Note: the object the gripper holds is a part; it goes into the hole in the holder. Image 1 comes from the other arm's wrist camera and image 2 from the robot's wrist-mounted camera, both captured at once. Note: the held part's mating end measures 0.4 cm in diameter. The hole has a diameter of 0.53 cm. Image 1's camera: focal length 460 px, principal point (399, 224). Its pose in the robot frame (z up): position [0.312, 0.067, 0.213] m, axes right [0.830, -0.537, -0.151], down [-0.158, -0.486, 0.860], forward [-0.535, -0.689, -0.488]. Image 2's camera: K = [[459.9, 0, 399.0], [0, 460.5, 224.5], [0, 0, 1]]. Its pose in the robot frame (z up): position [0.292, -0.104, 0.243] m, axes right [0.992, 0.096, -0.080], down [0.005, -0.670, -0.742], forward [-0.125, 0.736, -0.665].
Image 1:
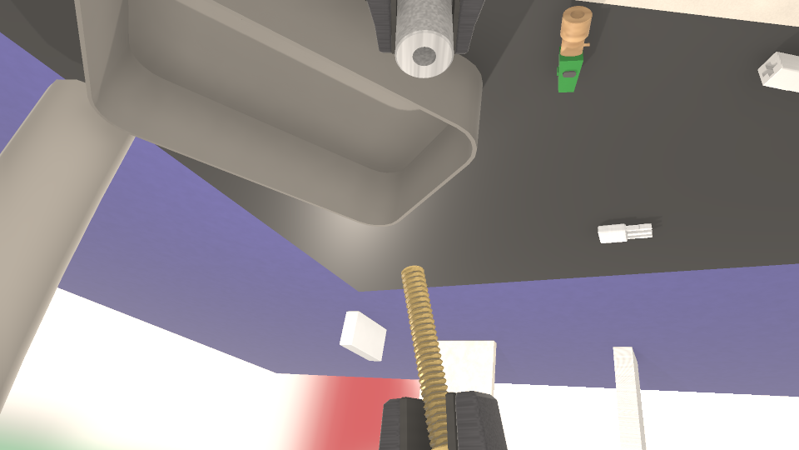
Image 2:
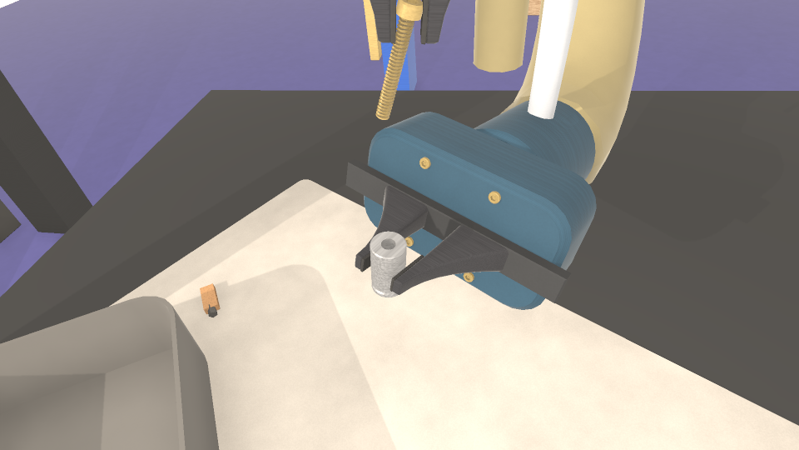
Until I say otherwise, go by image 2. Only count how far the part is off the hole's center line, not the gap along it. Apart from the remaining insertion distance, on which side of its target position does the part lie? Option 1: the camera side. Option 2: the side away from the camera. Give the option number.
2
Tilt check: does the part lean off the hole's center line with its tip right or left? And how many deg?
Left, 13°
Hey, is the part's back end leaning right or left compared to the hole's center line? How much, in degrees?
Right, 13°
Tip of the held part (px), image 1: (412, 271)
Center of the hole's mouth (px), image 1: (424, 56)
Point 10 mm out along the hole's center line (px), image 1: (424, 89)
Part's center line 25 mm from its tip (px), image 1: (441, 427)
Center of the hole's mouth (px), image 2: (388, 244)
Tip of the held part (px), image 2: (382, 116)
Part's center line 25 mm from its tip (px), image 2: (404, 27)
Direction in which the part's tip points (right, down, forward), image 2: [-0.24, 0.68, 0.69]
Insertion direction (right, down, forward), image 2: [-0.02, 0.69, 0.72]
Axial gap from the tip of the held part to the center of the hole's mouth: 52.1 mm
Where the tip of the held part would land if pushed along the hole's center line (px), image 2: (383, 241)
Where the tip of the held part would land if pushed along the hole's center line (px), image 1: (415, 57)
